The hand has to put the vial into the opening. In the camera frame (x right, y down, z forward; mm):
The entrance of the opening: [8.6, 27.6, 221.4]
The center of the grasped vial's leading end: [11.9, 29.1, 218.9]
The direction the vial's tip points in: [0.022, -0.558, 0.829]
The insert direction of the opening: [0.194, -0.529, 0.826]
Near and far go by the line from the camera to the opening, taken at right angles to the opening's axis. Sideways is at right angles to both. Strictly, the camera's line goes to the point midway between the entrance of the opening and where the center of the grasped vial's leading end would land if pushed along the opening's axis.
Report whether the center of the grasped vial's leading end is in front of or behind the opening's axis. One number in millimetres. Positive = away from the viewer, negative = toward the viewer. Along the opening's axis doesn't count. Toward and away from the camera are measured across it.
-0.6

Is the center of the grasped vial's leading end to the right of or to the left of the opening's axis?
right

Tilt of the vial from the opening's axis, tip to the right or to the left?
left
